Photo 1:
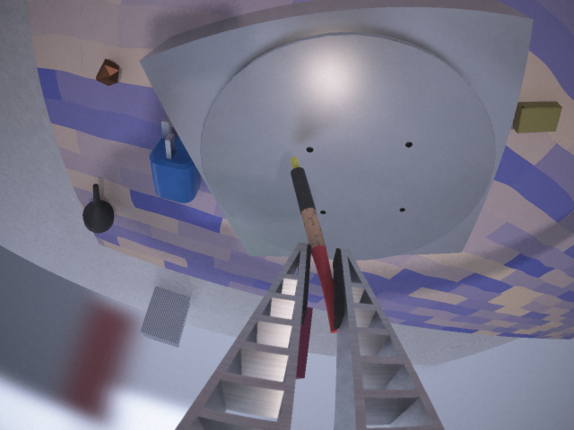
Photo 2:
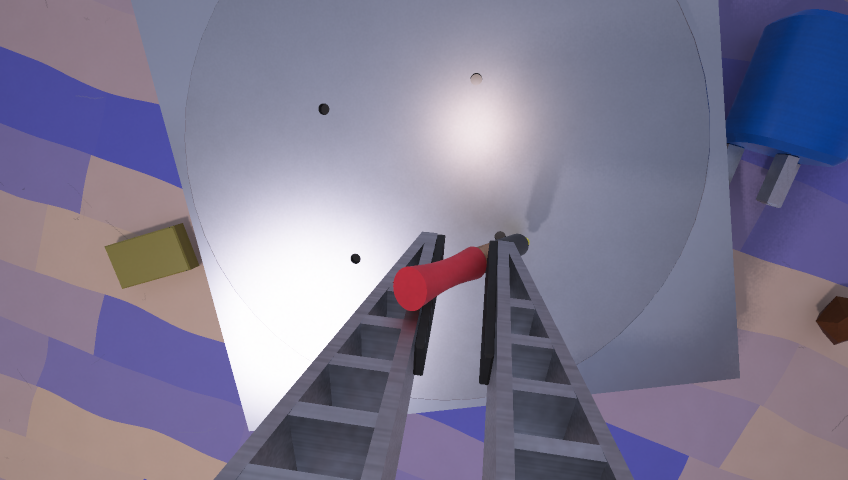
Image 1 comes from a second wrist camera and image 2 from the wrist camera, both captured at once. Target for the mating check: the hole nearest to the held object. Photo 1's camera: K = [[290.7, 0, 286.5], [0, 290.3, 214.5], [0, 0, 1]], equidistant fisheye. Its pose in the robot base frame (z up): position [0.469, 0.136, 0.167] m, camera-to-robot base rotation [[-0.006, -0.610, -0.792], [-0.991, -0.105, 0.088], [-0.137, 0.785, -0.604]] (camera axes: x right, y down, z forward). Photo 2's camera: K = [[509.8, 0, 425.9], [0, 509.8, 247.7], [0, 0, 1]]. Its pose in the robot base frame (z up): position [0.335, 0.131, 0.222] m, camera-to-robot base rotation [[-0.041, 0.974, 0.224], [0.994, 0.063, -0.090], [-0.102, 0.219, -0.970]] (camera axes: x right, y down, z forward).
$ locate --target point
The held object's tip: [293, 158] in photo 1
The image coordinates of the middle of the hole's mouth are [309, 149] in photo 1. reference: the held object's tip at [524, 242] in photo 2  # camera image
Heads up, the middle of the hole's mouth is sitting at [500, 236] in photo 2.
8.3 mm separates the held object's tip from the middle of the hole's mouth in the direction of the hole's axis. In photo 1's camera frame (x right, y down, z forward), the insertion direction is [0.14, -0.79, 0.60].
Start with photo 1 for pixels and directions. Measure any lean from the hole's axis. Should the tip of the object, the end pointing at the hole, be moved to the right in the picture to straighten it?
Yes
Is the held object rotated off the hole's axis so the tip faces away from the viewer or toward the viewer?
Toward
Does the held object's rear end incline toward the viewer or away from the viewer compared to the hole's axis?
Away
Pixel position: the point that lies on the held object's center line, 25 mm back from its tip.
[304, 197]
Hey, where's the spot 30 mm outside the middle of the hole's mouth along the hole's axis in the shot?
[304, 190]
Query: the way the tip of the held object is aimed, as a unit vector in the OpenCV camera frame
[-0.18, -0.83, 0.53]
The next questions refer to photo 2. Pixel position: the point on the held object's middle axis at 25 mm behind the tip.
[503, 250]
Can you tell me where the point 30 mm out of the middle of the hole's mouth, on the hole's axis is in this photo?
[504, 256]
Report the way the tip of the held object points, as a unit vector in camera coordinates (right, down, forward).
[0.41, -0.11, 0.91]
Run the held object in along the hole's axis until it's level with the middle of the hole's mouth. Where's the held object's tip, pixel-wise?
[522, 237]
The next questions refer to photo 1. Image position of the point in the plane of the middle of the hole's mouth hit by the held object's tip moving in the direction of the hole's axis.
[295, 148]
